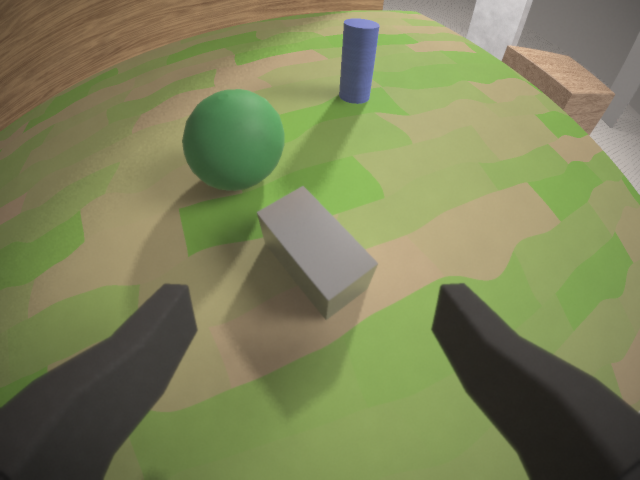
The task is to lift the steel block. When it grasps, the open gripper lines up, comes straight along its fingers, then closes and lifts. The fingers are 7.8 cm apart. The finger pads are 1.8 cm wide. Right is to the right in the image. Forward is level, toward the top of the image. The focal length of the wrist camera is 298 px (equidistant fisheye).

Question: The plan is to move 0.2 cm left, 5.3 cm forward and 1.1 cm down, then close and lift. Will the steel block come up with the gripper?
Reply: No
